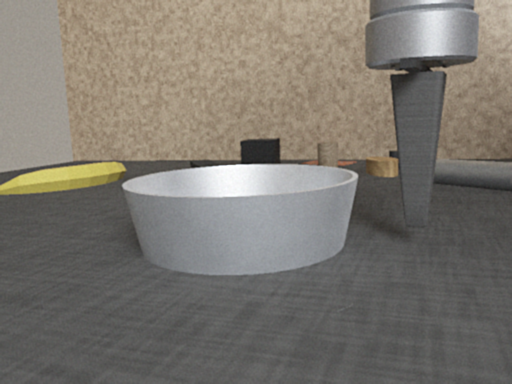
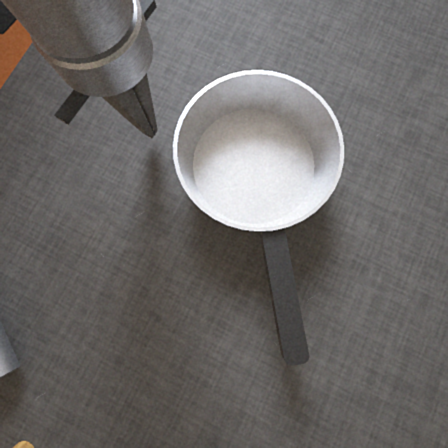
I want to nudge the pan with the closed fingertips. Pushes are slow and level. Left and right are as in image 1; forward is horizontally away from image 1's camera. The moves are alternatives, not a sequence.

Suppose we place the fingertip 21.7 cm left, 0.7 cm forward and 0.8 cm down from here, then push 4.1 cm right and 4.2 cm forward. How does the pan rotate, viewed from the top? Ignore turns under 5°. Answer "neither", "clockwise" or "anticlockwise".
clockwise

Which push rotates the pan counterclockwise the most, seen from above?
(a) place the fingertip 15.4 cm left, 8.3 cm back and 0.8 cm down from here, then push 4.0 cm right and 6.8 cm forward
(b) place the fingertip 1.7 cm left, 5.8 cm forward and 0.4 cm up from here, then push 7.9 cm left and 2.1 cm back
(a)

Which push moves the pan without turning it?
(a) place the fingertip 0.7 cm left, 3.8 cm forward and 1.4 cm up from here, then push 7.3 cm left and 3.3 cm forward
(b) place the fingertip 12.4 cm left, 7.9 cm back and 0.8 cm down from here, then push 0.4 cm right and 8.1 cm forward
(b)
